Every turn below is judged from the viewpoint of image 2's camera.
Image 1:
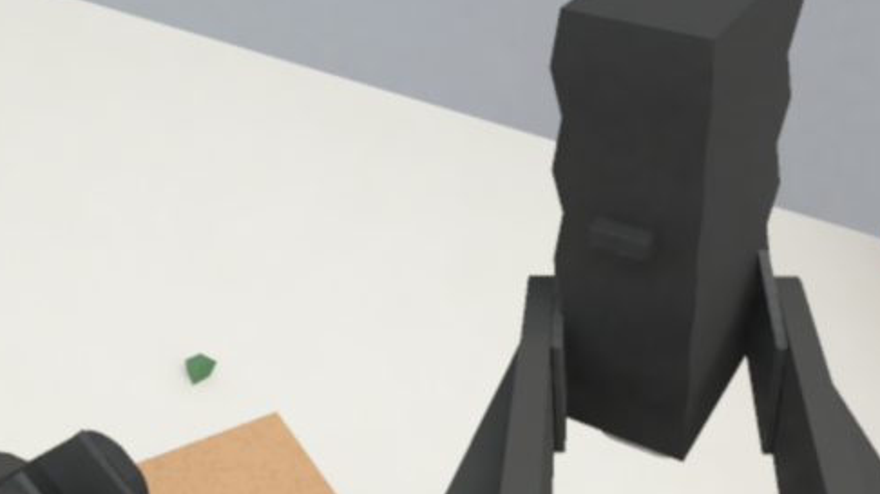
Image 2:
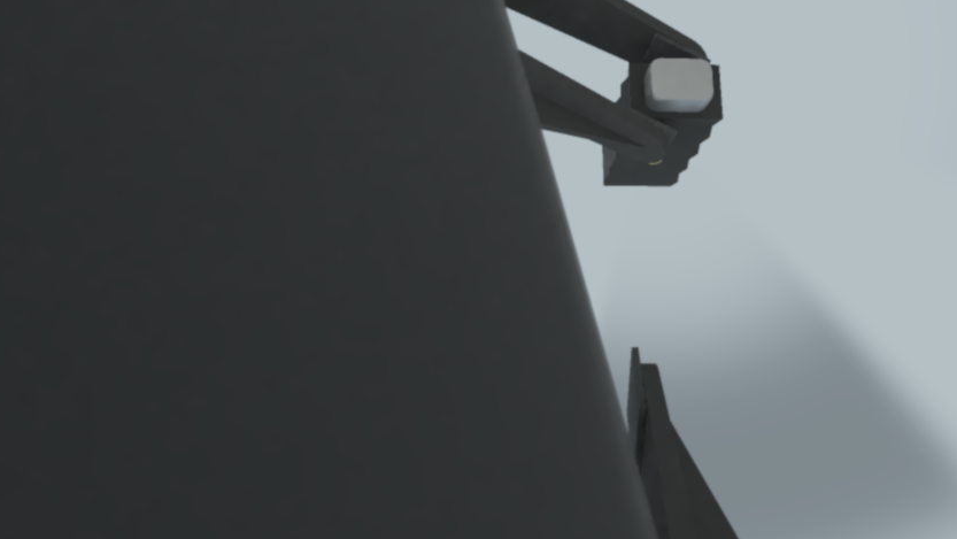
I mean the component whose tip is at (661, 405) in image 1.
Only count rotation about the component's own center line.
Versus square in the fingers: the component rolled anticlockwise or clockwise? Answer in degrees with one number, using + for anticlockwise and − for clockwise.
+27
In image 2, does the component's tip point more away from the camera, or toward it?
Toward
